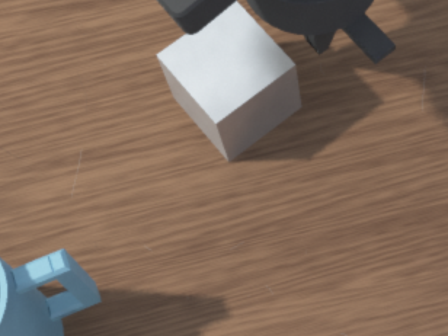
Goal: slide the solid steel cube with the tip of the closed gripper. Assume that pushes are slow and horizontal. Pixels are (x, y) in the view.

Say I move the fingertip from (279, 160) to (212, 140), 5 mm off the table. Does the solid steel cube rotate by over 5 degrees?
Yes

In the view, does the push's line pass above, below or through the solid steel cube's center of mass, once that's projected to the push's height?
Below it

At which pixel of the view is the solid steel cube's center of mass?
(231, 82)

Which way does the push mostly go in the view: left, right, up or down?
left
